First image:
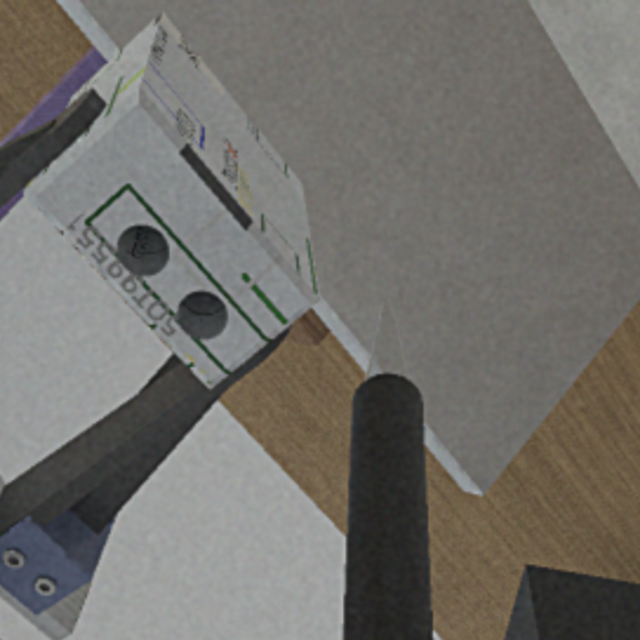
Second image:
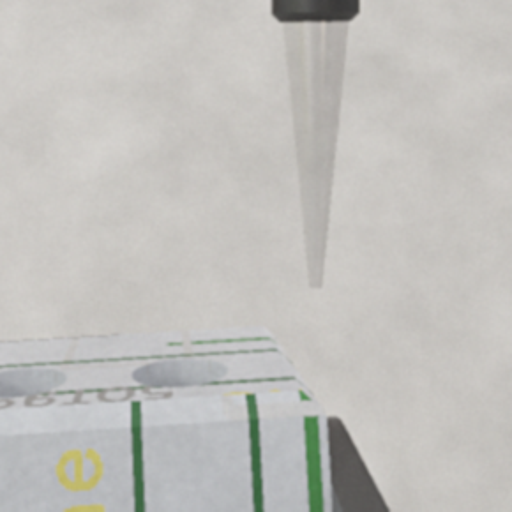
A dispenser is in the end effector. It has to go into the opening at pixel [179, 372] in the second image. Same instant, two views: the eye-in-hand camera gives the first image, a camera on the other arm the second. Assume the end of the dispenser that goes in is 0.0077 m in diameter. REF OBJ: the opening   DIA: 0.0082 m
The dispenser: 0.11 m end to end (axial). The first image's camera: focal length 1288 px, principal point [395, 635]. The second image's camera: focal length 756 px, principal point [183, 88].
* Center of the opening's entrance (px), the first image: [202, 315]
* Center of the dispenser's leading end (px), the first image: [387, 304]
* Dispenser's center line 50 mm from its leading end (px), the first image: [387, 473]
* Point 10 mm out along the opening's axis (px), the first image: [201, 338]
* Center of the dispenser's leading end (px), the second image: [315, 286]
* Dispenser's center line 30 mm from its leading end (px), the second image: [315, 32]
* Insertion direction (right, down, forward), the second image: [0.05, 1.00, -0.08]
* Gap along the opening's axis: 0.19 cm
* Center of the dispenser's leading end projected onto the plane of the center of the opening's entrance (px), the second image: [316, 302]
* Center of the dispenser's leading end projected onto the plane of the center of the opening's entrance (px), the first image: [386, 300]

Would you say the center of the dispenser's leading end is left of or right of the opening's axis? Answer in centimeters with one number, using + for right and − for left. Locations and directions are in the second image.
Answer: 1.39

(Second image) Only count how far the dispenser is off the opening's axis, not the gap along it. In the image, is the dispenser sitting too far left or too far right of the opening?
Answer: Right

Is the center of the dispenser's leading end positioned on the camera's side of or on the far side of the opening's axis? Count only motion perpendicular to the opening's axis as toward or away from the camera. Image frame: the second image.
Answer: Far side

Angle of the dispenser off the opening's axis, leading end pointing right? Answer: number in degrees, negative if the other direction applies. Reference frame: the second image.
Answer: -2.7

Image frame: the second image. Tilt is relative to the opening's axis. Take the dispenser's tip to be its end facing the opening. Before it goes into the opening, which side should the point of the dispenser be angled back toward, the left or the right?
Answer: It should be angled back toward the right.

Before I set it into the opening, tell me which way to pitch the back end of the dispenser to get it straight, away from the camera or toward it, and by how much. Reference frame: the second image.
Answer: Away from the camera by 8.0°

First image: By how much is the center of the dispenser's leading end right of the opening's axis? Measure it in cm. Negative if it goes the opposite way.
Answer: 2.98

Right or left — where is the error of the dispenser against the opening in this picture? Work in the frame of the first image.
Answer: Right

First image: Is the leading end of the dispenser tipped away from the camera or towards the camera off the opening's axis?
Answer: Towards

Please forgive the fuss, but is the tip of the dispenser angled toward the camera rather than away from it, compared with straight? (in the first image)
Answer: Yes
